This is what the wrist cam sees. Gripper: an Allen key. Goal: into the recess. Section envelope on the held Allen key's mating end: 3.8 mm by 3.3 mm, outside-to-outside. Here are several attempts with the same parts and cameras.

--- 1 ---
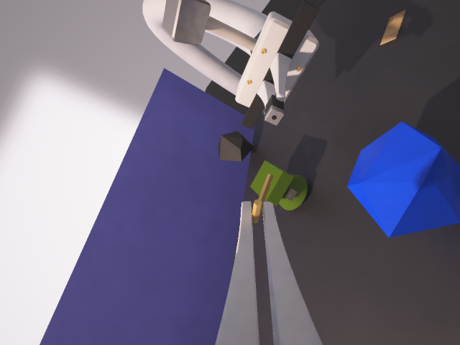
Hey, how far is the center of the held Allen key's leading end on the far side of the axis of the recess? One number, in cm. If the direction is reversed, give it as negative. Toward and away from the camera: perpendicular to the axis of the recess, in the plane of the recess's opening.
-0.12
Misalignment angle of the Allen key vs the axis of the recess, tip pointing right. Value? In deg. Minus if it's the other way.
12
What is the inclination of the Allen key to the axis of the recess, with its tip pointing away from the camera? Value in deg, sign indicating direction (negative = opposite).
7
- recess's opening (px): (274, 117)
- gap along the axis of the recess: 6.43 cm

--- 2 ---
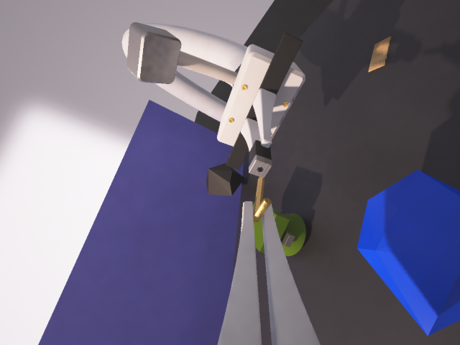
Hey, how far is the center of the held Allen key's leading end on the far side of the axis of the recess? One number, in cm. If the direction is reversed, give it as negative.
-0.13
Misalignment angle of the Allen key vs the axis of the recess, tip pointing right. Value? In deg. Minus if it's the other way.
5
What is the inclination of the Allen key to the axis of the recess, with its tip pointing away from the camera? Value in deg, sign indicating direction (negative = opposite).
9
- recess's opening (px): (260, 169)
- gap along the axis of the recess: 1.03 cm

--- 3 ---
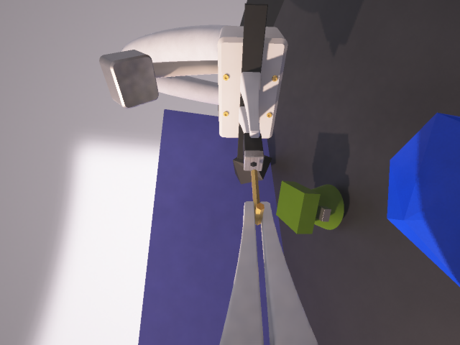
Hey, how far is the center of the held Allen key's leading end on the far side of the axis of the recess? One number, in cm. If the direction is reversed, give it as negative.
0.00
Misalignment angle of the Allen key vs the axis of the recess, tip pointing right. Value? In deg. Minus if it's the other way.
0
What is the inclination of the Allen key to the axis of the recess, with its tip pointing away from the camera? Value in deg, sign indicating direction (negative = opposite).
0
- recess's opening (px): (253, 164)
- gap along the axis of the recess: 0.57 cm

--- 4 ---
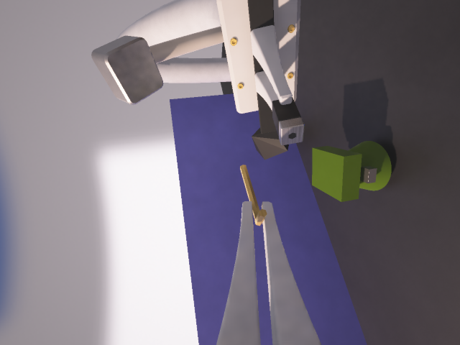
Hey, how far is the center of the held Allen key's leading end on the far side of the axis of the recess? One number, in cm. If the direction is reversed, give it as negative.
1.21
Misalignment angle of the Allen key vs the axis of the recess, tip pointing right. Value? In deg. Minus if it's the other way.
-6
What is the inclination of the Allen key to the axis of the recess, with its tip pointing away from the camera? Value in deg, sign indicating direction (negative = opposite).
-10
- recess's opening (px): (292, 135)
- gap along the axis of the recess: 0.14 cm

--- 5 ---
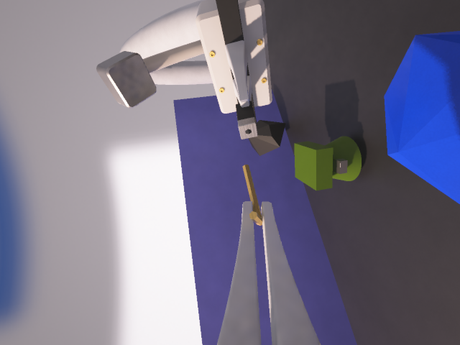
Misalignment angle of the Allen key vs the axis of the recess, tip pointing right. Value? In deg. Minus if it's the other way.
-5
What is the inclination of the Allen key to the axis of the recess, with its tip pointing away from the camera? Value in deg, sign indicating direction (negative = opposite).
-9
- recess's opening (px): (248, 131)
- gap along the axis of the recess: 2.79 cm

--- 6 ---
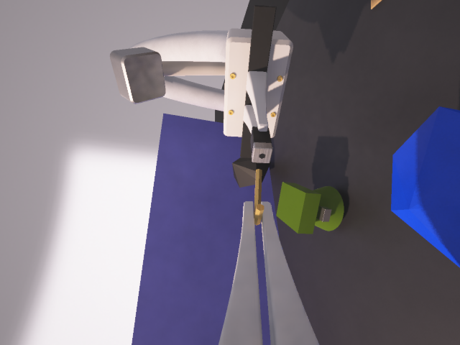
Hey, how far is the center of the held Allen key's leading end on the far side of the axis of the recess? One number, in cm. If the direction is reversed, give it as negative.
0.04
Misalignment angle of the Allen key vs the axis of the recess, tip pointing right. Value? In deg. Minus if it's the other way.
6
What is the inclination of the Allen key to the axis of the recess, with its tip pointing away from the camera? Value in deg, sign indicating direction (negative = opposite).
-3
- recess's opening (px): (262, 156)
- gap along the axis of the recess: 1.20 cm

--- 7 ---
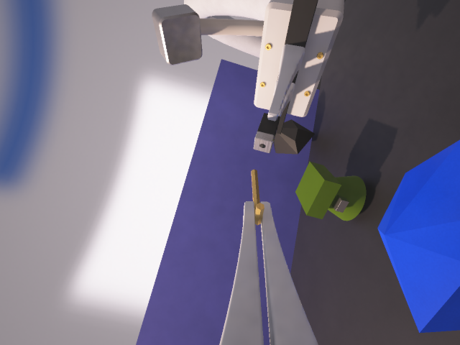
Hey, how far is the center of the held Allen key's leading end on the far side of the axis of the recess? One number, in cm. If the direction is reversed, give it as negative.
-0.15
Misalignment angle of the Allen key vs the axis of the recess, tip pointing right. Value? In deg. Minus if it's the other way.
-16
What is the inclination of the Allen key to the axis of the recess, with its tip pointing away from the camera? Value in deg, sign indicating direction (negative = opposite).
13
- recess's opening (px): (262, 145)
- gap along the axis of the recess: 2.11 cm

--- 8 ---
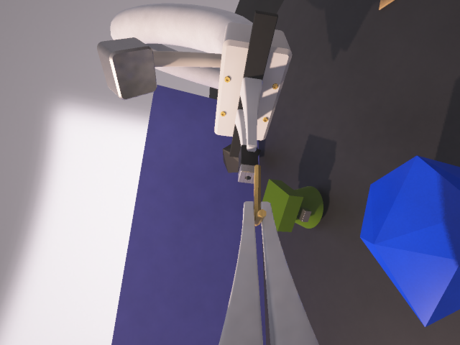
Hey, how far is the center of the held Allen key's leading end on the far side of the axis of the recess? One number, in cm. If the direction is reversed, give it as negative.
-1.60
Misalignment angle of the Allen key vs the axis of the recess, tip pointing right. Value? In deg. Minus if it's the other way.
2
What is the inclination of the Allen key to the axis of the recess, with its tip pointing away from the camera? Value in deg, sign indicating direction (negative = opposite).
-6
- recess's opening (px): (248, 177)
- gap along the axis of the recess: 0.39 cm
